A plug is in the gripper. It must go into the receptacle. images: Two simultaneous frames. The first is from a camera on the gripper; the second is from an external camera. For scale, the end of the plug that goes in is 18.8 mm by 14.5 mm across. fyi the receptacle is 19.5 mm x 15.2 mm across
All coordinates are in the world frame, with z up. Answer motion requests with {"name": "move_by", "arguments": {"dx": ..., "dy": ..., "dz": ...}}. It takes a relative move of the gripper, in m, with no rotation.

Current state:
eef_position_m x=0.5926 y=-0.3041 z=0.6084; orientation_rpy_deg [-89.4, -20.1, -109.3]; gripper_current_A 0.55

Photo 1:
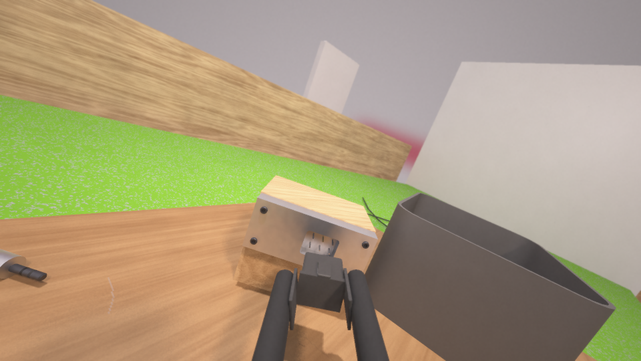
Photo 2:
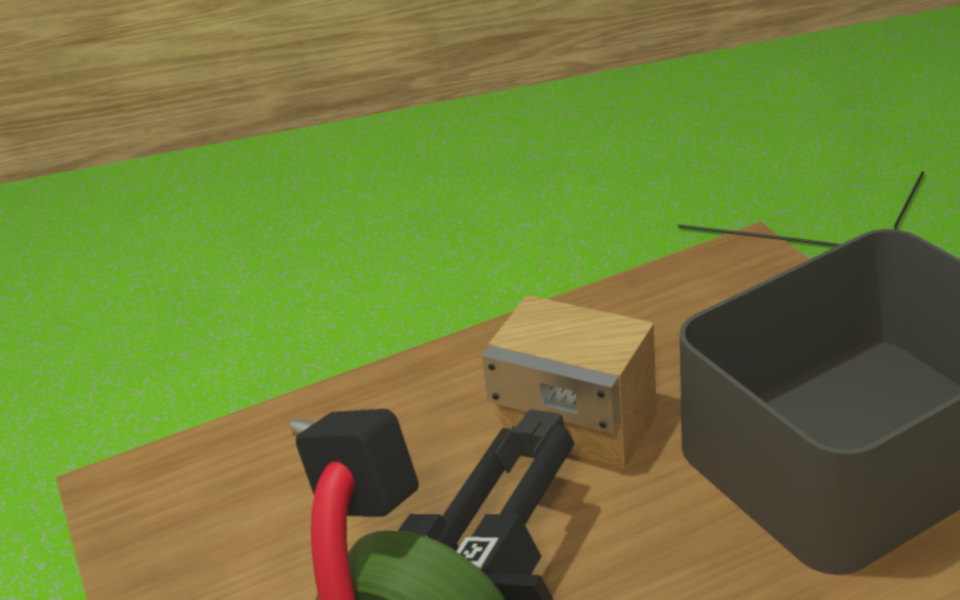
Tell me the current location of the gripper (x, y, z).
x=0.5926 y=-0.3041 z=0.6084

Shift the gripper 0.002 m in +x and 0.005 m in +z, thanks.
{"name": "move_by", "arguments": {"dx": 0.0020, "dy": 0.0000, "dz": 0.0050}}
